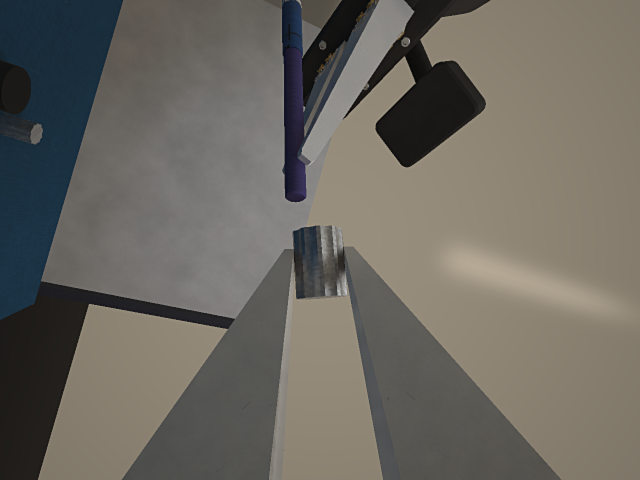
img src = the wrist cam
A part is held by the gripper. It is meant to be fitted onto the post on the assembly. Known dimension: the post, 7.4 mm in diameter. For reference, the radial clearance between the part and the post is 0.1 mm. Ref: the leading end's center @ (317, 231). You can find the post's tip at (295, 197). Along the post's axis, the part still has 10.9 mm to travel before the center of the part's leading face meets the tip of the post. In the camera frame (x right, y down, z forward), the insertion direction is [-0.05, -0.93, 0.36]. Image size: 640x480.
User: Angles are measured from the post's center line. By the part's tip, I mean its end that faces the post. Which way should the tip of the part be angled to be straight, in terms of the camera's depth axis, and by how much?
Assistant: Away from the camera, 9°
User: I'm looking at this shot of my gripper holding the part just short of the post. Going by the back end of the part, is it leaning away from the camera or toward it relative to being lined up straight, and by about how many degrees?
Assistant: Away from the camera, 9°
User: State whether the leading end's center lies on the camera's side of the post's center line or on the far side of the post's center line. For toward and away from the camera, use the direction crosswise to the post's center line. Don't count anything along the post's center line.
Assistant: Far side
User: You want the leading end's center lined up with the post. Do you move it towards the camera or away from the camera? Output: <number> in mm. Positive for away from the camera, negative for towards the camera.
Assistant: -4.5
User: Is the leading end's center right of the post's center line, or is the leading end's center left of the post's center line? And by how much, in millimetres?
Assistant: Right, 7.0 mm
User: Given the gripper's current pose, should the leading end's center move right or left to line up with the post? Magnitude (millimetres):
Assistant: Left, 7.0 mm
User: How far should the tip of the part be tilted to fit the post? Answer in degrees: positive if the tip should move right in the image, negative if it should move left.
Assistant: +2°
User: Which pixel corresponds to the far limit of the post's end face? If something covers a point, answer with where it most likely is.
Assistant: (296, 202)
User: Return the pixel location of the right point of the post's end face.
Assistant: (304, 197)
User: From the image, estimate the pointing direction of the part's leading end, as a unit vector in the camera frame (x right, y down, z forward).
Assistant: [-0.07, -0.98, 0.20]
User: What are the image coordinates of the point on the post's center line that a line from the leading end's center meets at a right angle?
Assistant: (296, 227)
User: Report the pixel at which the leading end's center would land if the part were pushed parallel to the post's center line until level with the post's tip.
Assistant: (315, 203)
